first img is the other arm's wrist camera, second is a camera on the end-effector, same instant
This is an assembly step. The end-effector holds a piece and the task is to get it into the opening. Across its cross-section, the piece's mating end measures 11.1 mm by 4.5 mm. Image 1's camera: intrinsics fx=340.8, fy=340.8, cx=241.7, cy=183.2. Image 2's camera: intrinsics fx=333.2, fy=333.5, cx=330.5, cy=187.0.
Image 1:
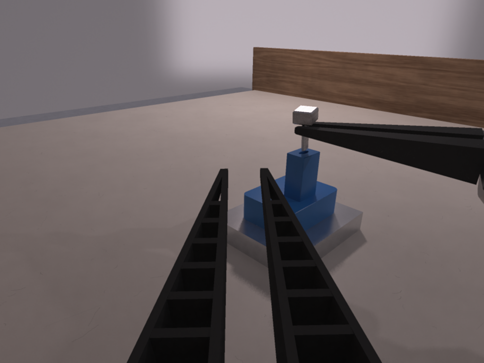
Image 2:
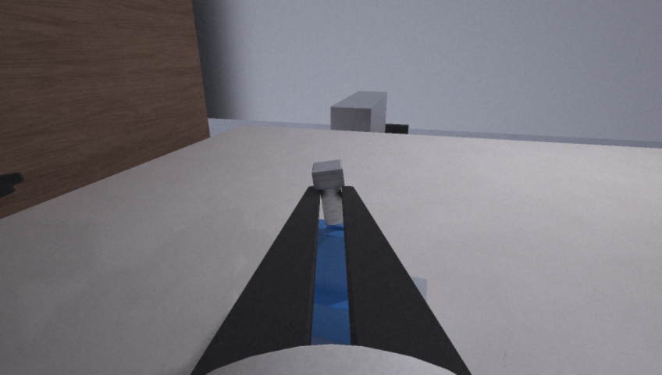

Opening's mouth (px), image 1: (303, 152)
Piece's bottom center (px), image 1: (304, 148)
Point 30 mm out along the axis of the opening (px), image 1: (307, 116)
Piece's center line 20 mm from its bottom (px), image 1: (305, 125)
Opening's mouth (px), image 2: (335, 228)
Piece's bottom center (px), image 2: (335, 223)
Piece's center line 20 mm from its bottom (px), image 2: (330, 189)
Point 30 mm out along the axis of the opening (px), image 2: (335, 177)
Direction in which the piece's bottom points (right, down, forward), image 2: [0.12, 0.93, 0.34]
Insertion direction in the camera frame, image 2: [0.00, 0.93, 0.37]
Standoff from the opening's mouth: 3.1 mm
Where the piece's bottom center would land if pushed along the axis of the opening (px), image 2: (335, 228)
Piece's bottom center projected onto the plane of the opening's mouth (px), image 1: (304, 152)
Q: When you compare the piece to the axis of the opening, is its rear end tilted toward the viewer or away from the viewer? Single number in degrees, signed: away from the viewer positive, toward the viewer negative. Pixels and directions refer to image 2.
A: 1
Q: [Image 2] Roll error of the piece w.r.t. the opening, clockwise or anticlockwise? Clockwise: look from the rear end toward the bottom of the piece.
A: Anticlockwise
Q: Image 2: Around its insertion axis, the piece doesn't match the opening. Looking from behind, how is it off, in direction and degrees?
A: Counter-clockwise by 15°
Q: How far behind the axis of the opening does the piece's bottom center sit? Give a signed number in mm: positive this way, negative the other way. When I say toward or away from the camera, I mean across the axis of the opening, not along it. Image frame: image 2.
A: -0.7
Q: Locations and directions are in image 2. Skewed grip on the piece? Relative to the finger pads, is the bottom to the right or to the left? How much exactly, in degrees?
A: Right, 7°
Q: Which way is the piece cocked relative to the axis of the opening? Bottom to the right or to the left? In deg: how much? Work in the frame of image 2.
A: Right, 7°
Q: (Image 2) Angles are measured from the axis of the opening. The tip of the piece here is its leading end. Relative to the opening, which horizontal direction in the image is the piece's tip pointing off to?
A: Right
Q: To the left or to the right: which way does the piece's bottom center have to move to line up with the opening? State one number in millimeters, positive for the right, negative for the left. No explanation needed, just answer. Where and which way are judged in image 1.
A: -0.6
